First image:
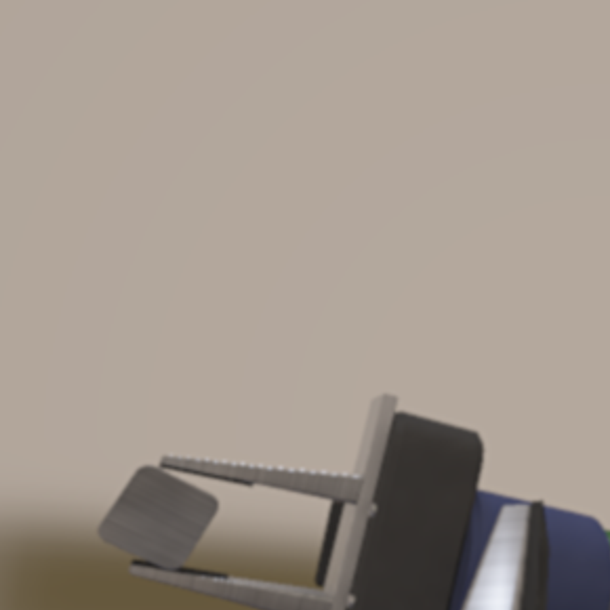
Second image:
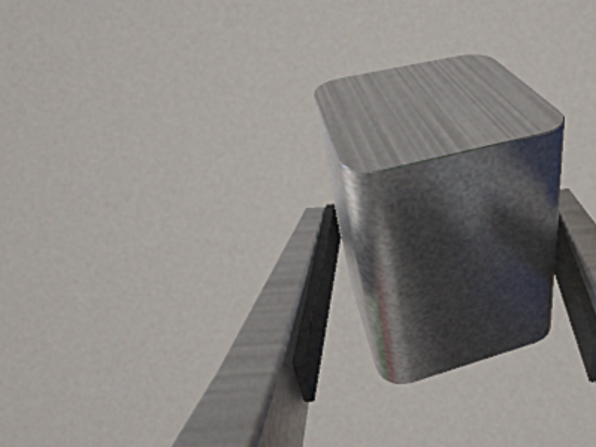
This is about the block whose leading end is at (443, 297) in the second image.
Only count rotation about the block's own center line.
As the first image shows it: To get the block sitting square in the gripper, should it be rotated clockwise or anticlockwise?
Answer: anticlockwise

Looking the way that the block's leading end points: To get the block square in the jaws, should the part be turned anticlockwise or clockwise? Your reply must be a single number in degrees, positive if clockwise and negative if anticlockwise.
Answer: 16

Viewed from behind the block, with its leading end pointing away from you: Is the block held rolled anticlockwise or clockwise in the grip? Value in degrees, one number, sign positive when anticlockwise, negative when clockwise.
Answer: 16

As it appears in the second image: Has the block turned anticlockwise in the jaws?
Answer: yes
